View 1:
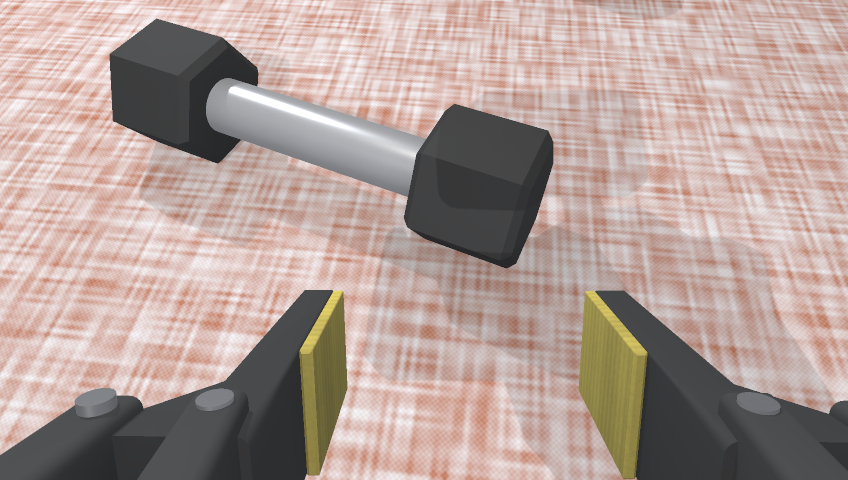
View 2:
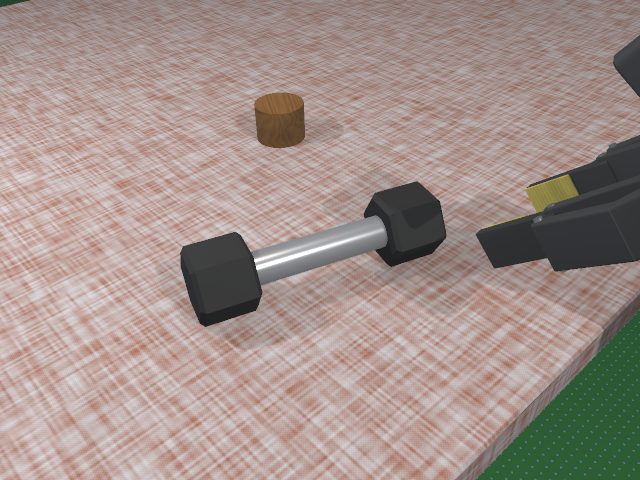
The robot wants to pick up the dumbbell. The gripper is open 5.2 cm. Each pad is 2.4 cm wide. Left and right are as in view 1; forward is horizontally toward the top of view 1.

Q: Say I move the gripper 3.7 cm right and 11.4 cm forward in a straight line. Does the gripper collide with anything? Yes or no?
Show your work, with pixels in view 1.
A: Path of the gripper's tip: (462, 340) to (555, 37)
Height above the table: 7.0 cm to 7.0 cm
Nothing is in the way.
Answer: No
